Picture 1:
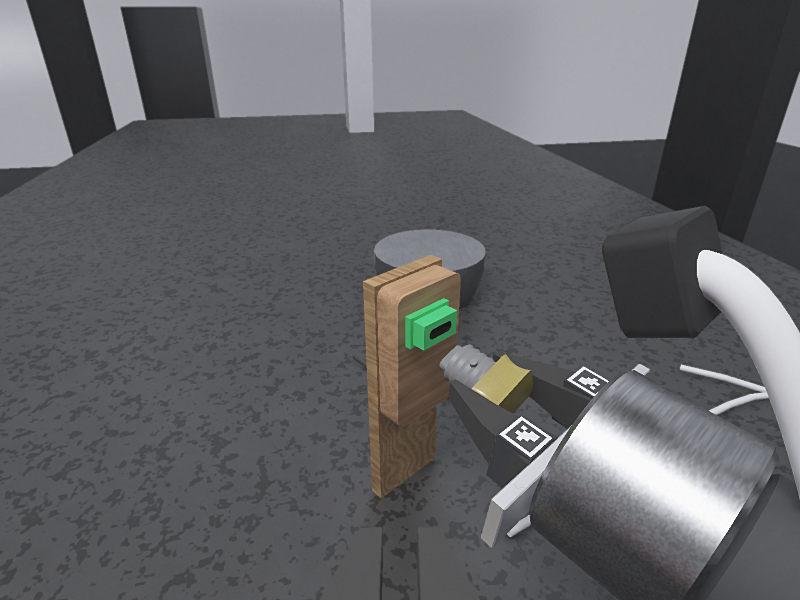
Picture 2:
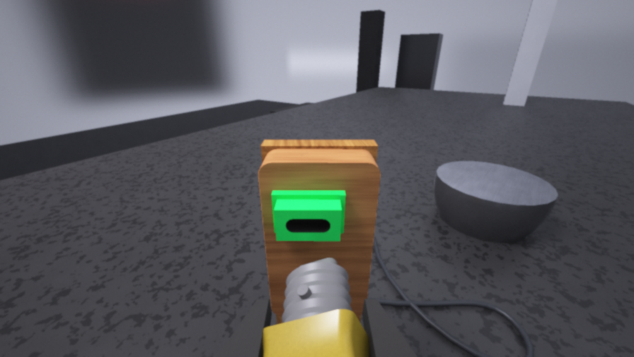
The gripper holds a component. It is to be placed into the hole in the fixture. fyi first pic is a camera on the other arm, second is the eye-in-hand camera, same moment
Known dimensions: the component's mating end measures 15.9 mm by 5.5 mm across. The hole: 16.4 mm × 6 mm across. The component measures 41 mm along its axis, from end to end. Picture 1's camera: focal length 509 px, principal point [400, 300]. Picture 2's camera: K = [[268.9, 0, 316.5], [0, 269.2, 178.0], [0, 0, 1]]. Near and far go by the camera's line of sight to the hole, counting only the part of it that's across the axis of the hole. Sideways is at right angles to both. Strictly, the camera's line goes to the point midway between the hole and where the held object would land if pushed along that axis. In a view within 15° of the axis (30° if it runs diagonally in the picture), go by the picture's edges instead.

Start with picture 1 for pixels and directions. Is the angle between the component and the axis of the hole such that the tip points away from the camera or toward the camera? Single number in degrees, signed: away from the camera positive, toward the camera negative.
-5

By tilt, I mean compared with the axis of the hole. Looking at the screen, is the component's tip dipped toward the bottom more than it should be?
No

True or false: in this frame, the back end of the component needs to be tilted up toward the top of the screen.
True

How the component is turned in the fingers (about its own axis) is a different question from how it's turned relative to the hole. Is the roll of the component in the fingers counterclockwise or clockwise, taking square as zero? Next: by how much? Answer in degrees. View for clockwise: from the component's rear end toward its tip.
23° counterclockwise

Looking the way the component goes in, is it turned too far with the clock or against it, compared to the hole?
Against it

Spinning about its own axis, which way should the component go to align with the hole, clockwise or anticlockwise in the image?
It should go clockwise.

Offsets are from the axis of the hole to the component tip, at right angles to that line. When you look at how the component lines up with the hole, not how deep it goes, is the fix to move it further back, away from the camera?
No

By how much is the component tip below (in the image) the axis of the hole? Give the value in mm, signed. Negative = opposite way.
9.6

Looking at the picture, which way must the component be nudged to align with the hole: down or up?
Up
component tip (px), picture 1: [449, 356]
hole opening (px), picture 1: [440, 330]
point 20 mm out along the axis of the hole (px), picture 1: [471, 346]
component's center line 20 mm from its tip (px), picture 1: [479, 376]
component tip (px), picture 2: [317, 266]
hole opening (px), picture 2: [308, 225]
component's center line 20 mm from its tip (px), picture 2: [317, 317]
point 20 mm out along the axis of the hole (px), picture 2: [305, 264]
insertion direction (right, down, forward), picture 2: [0.01, -0.42, 0.91]
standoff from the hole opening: 3.7 mm
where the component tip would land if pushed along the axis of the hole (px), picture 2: [317, 259]
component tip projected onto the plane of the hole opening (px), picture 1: [444, 353]
